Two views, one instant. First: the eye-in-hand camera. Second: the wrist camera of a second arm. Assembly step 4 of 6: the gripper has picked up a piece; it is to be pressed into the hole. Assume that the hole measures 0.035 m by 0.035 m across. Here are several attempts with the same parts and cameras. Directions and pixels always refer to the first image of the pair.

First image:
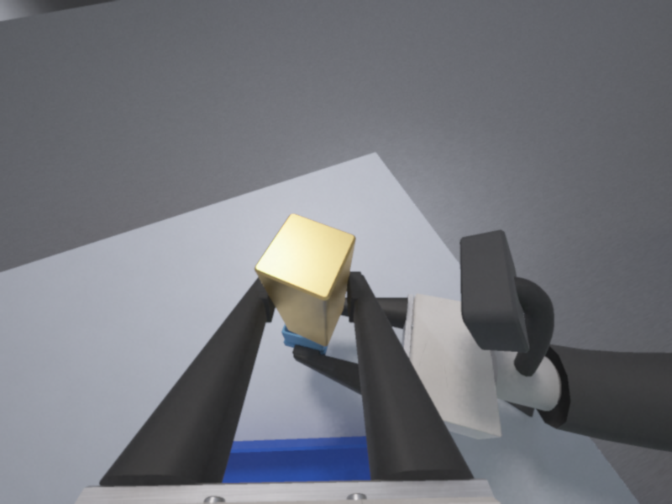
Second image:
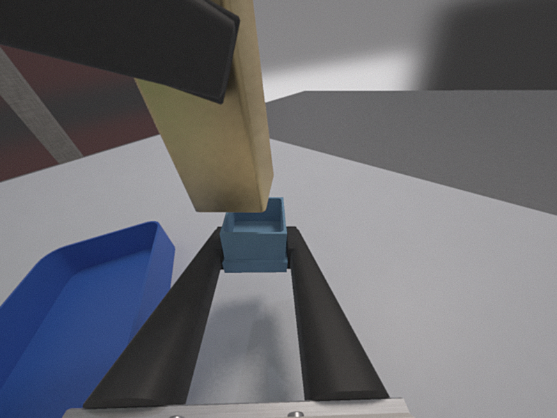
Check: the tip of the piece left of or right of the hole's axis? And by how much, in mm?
6.1 mm right
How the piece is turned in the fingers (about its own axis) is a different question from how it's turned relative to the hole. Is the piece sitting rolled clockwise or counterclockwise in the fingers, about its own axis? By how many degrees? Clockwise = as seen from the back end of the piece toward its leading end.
23 degrees clockwise
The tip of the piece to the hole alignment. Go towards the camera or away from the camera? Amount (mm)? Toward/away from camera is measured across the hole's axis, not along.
11.4 mm away
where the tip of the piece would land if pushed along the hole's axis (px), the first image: (317, 328)
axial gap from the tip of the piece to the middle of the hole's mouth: 22.1 mm

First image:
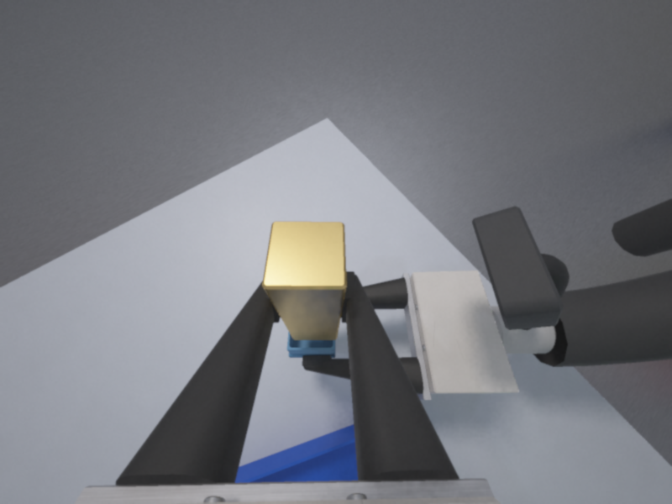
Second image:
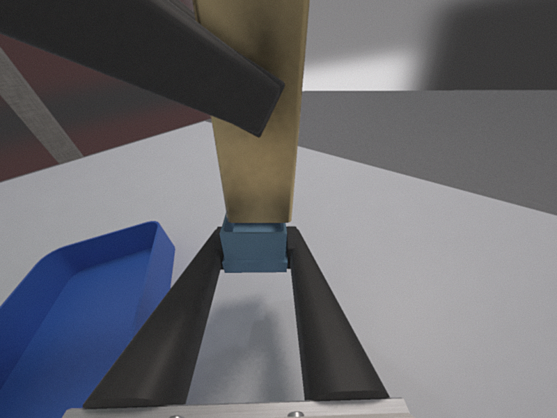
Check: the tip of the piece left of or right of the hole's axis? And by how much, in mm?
3.3 mm right
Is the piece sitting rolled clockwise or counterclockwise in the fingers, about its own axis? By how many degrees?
0 degrees
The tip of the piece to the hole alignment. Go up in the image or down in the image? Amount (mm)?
3.8 mm down
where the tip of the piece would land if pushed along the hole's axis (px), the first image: (316, 320)
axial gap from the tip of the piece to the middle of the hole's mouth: 8.3 mm

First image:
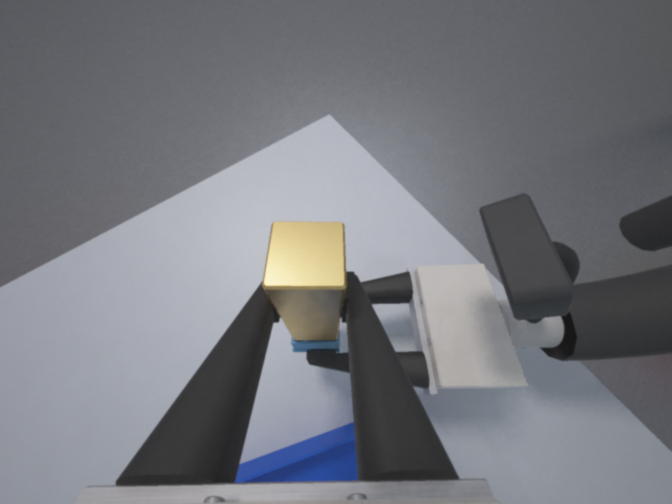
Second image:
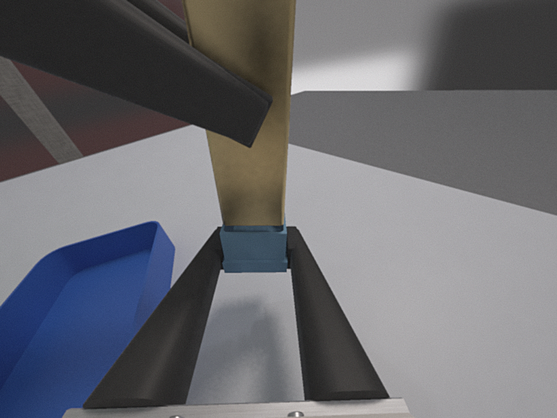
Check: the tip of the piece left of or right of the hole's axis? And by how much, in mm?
0.0 mm
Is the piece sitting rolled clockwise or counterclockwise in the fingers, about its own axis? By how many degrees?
0 degrees
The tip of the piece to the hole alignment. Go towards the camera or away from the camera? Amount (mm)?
0.0 mm
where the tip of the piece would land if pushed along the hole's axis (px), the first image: (315, 319)
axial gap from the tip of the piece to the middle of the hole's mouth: 3.7 mm

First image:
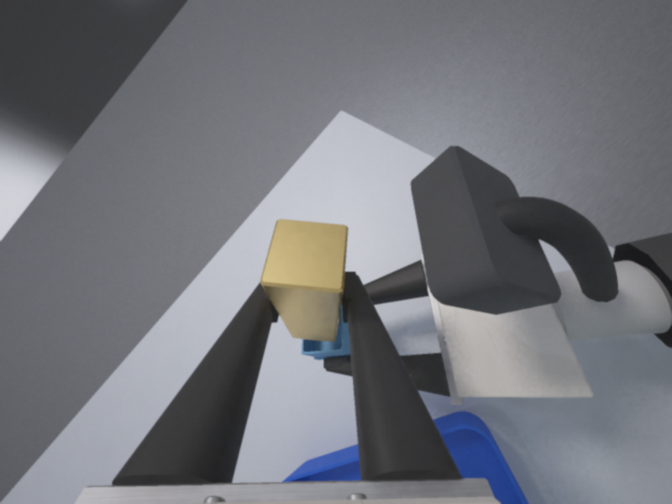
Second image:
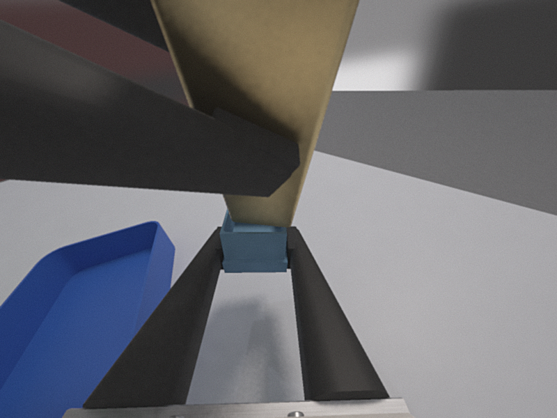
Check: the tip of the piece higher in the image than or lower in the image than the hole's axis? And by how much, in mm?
5.5 mm higher
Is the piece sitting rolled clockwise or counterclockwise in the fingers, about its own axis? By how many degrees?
6 degrees clockwise
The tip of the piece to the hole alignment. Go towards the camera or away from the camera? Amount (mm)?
2.5 mm towards
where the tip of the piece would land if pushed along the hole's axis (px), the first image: (322, 321)
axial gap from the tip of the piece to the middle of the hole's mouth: 10.9 mm

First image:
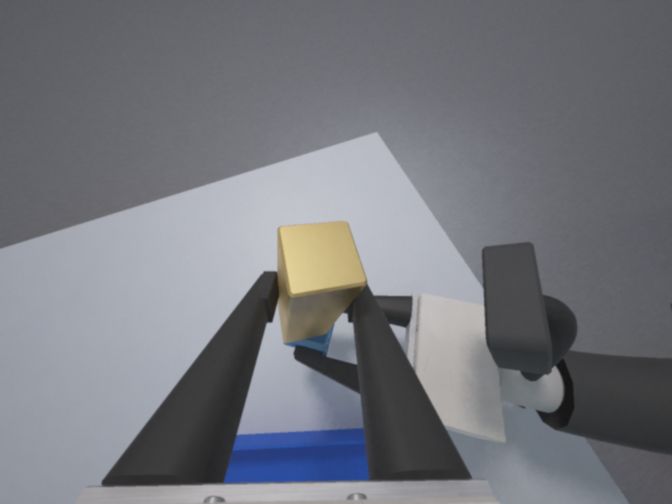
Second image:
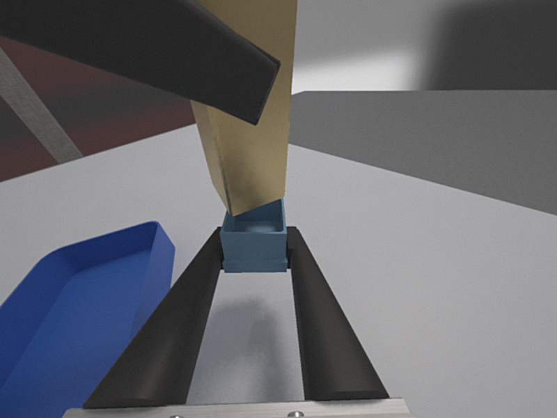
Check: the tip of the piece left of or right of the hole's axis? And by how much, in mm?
6.9 mm left
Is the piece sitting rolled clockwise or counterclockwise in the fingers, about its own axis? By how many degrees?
14 degrees counterclockwise
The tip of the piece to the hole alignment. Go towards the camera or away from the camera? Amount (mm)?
1.6 mm away
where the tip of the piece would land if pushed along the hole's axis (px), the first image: (302, 322)
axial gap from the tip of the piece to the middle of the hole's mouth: 14.0 mm

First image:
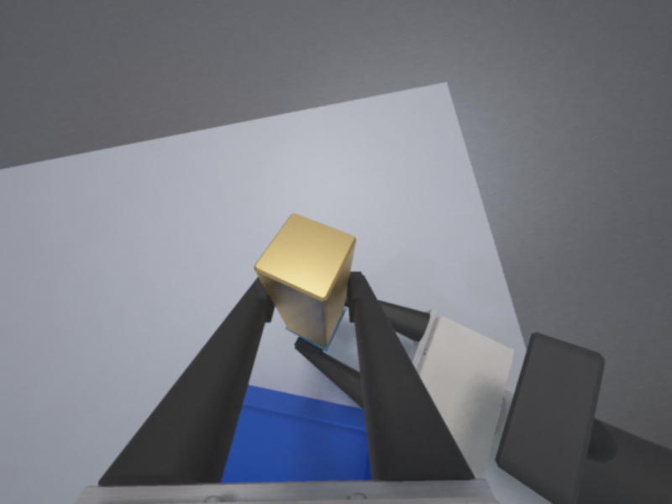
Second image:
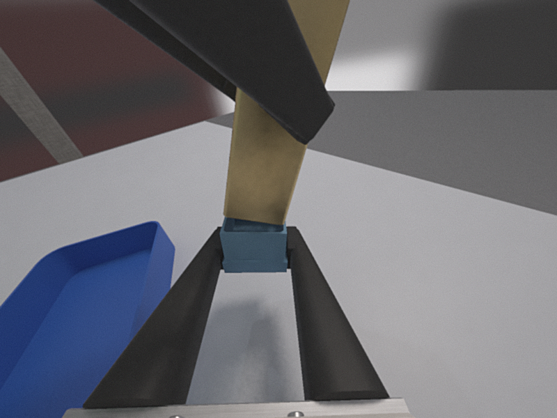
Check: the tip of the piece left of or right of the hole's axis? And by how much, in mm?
0.1 mm left
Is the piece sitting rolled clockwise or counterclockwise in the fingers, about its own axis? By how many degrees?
25 degrees clockwise
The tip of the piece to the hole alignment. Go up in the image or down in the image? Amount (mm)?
0.1 mm up
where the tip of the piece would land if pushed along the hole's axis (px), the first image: (316, 318)
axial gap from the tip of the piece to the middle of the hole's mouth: 5.0 mm
